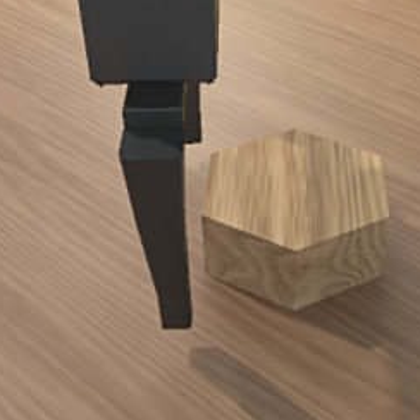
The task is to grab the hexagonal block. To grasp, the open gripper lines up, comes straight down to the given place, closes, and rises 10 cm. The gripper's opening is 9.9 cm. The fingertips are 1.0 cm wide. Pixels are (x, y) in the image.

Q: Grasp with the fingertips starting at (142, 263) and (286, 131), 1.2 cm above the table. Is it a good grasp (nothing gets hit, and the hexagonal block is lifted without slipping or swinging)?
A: No.
